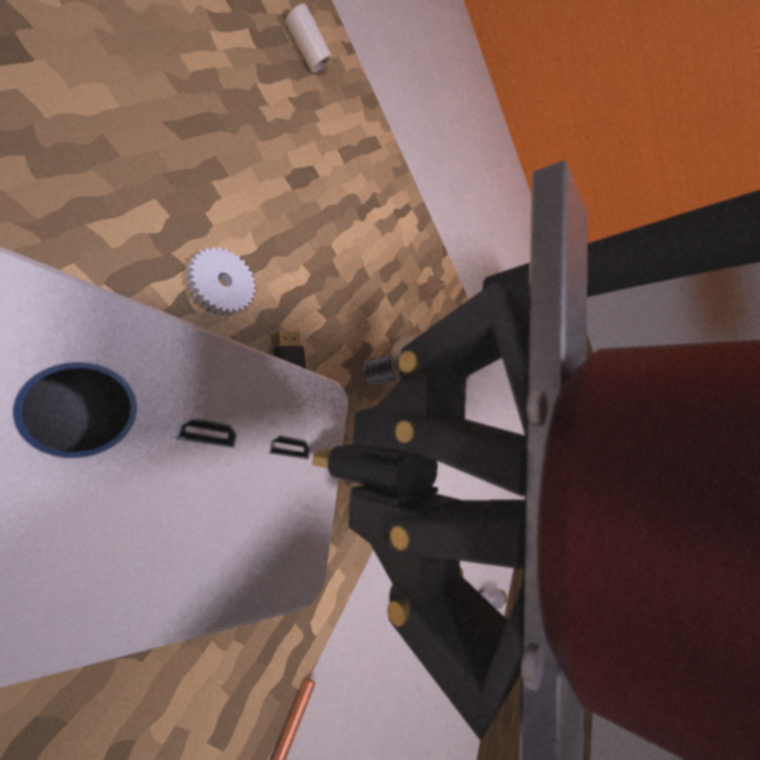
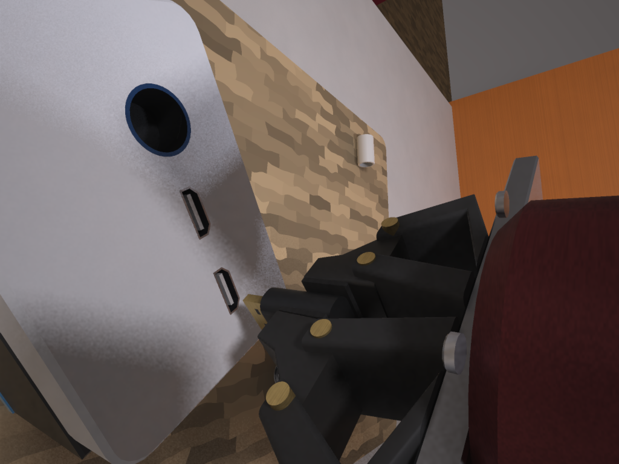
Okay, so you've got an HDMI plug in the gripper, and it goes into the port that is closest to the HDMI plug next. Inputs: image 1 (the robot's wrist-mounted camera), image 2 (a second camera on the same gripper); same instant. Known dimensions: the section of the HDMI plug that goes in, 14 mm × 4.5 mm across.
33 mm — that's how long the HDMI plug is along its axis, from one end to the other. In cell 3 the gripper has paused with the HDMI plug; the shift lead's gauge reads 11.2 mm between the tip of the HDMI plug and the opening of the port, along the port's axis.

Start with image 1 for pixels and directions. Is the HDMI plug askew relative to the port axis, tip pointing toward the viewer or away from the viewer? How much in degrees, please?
Away, 1°

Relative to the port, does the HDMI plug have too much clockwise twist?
No.

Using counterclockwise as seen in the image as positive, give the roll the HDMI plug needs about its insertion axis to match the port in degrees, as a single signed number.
-11

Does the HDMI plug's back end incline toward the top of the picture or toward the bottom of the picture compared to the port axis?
Down

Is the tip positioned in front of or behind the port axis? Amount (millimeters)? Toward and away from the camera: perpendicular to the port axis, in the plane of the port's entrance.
Behind, 6.2 mm

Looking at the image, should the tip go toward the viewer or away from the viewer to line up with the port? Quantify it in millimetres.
Toward, 6.2 mm
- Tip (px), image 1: (329,455)
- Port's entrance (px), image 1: (291,447)
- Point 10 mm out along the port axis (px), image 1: (312,447)
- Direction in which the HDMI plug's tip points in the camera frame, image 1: [-0.77, 0.01, 0.64]
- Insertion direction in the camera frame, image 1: [-0.78, 0.10, 0.61]
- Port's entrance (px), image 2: (228,289)
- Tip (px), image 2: (257,311)
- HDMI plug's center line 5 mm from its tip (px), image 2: (268,313)
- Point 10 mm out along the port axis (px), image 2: (250,291)
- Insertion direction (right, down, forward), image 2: [-0.82, 0.05, 0.57]
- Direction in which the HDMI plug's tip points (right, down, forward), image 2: [-0.77, 0.01, 0.64]
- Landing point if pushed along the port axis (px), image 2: (231,308)
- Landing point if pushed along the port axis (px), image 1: (306,454)

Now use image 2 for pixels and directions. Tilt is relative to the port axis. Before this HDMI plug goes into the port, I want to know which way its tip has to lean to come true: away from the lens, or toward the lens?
Toward the lens
